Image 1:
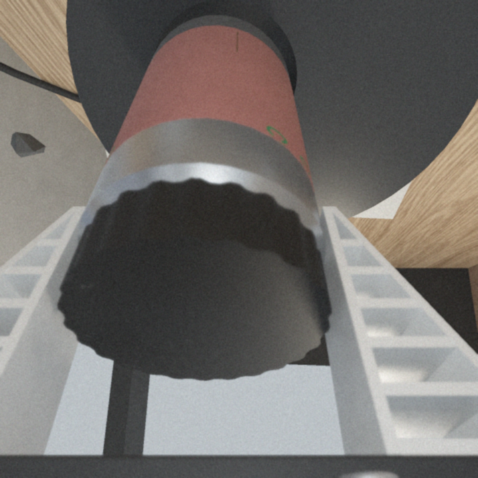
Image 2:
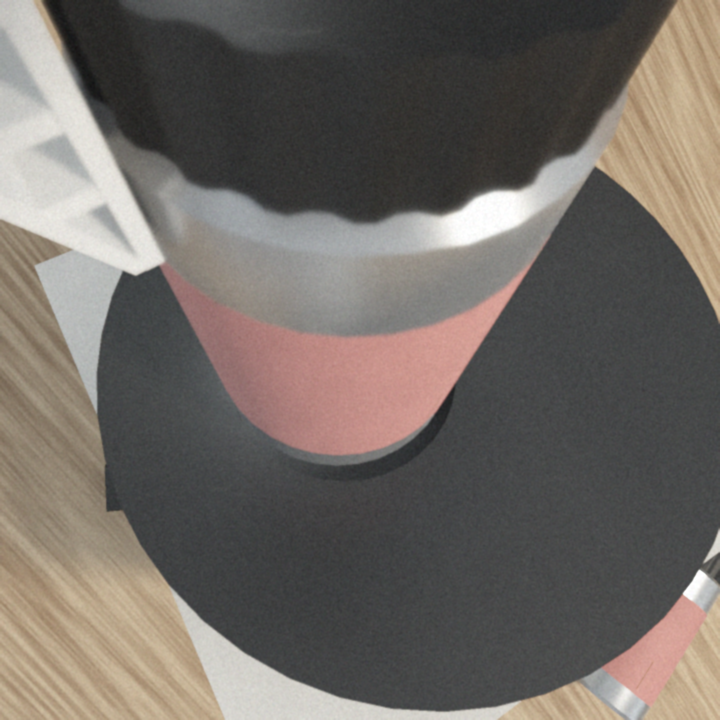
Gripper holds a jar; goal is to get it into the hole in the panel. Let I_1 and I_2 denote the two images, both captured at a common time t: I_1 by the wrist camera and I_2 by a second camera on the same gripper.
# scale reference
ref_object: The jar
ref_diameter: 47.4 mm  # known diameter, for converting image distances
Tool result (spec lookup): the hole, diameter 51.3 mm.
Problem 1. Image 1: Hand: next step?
Move the jar 1.7 mm right. Then slide it straight in.

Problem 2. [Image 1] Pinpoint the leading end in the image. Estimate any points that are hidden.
x=219, y=91

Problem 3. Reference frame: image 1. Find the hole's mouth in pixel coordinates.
x=225, y=82

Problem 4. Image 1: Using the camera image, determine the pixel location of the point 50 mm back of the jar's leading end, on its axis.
x=211, y=181

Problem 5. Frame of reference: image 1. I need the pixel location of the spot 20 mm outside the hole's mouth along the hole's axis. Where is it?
x=223, y=108

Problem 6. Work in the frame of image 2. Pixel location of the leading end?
x=338, y=356

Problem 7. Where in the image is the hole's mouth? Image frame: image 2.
x=344, y=367

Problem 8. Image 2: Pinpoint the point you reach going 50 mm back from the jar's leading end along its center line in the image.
x=345, y=209

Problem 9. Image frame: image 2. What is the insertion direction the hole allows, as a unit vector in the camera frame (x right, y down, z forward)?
[-0.06, 0.38, 0.92]

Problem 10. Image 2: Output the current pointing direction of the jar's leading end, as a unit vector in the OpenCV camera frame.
[-0.06, 0.38, 0.92]

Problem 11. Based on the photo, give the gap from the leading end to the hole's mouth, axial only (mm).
8.2 mm

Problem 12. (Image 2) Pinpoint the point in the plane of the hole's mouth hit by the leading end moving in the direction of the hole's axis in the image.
x=337, y=369

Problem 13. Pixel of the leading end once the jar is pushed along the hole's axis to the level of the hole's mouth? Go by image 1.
x=220, y=81
